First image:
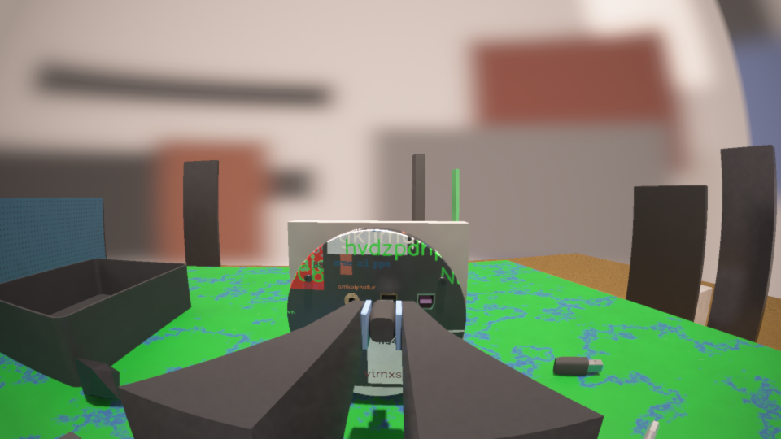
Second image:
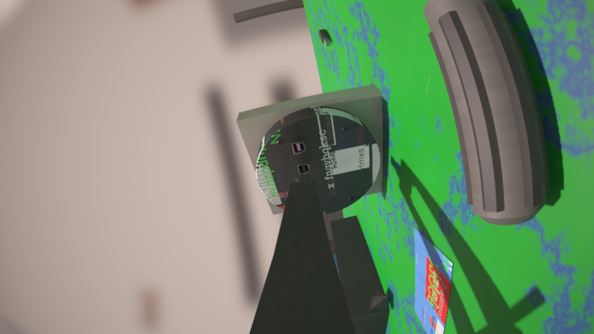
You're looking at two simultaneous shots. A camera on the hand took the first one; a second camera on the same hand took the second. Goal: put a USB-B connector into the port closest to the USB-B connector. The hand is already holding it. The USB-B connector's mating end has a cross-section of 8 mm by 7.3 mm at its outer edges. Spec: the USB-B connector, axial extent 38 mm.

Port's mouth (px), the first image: x=388, y=301
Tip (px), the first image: x=385, y=307
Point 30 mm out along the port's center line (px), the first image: x=385, y=321
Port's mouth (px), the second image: x=303, y=168
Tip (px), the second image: x=305, y=177
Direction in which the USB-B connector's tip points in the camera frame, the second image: [-0.01, -0.60, 0.80]
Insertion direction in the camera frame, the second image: [-0.09, -0.60, 0.79]
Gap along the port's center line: 9.5 mm
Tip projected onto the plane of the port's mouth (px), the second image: x=304, y=170
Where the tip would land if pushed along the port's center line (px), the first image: x=386, y=301
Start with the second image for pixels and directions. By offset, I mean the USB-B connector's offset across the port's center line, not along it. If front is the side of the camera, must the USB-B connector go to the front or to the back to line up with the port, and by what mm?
To the front, 1.4 mm.
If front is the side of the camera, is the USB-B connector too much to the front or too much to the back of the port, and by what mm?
Too much to the back, 1.4 mm.
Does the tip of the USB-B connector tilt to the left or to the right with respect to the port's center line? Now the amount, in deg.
Unclear from this view: probably between 8° left and 30° right. I'd look again from closer, or from another side.
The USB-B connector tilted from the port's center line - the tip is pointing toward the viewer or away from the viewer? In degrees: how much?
Unclear from this view: probably between 10° toward and 27° away. I'd look again from closer, or from another side.
